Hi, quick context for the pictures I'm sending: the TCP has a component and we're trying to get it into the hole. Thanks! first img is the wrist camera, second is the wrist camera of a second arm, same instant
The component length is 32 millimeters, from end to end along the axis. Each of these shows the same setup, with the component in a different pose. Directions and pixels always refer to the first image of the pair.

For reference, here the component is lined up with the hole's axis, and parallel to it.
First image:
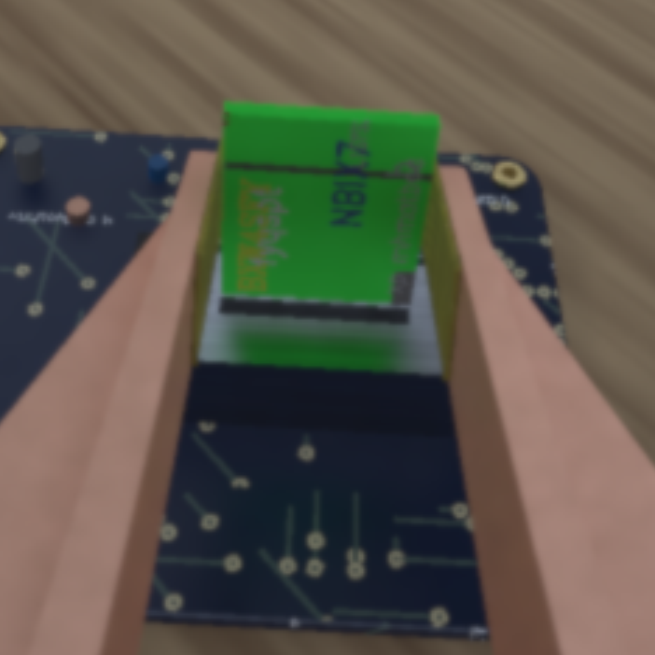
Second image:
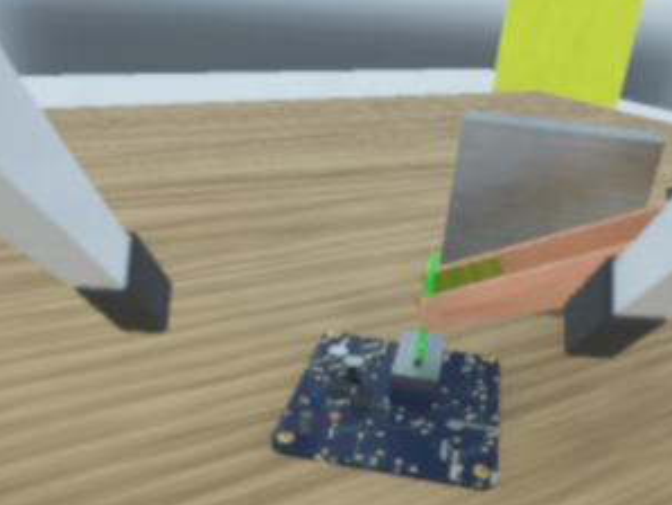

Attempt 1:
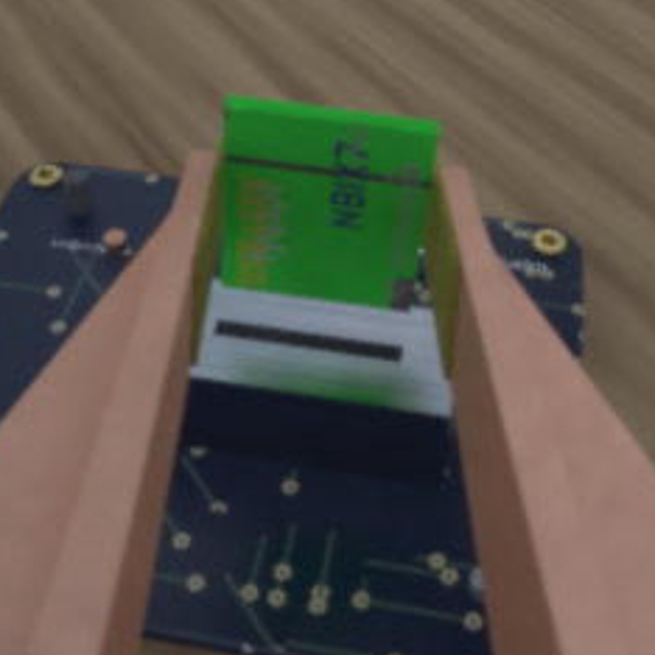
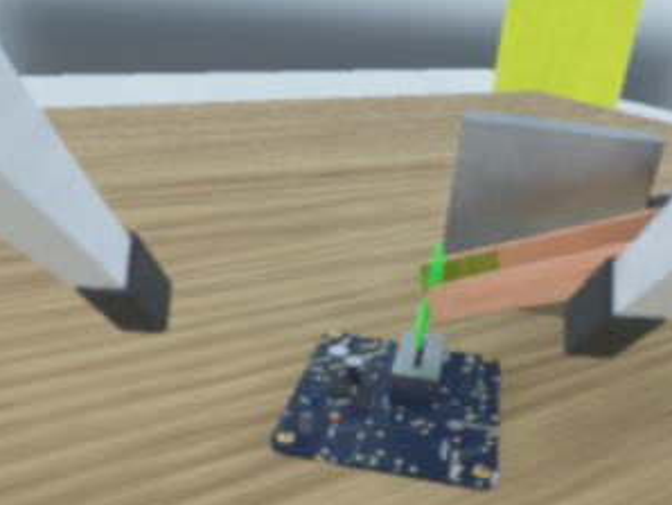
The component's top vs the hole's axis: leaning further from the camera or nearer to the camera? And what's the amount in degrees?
7° nearer
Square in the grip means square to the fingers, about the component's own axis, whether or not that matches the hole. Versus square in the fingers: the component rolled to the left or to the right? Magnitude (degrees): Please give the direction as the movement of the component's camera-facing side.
5° left
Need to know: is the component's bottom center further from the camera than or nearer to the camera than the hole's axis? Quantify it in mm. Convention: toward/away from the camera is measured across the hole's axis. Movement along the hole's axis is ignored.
1.4 mm further
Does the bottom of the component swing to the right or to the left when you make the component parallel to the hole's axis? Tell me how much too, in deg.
3° right
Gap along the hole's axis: 6.8 mm

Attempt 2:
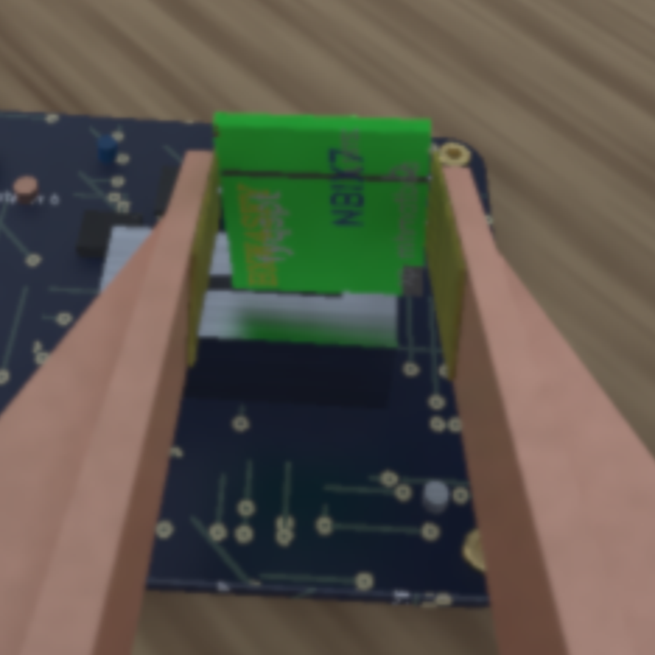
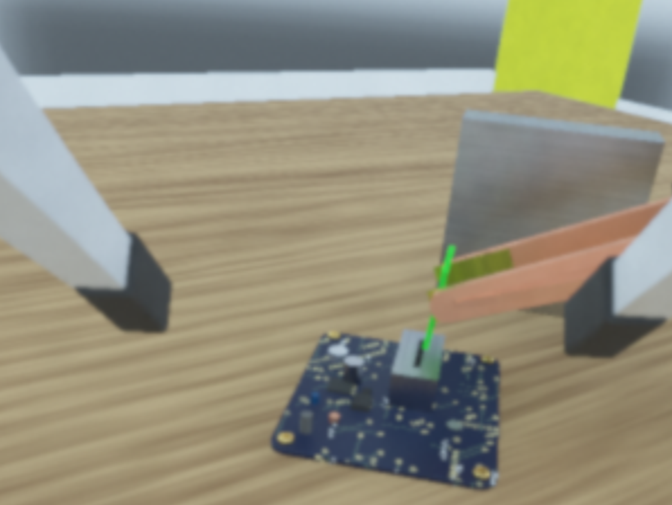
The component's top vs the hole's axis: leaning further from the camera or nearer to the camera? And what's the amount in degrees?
5° nearer
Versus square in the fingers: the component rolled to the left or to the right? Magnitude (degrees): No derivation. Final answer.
2° left
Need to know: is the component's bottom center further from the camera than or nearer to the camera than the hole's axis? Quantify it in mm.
2.2 mm nearer
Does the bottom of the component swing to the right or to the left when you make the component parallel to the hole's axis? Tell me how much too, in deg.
5° left
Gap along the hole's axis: 3.6 mm
